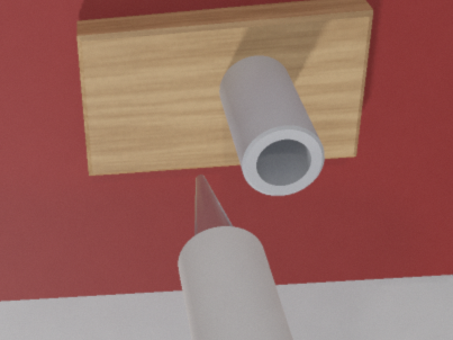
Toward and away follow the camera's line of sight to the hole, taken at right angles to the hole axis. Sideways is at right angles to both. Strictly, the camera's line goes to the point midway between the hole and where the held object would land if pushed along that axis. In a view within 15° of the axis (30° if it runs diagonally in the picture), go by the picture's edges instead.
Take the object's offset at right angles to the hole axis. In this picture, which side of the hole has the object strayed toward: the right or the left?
It has strayed toward the left.
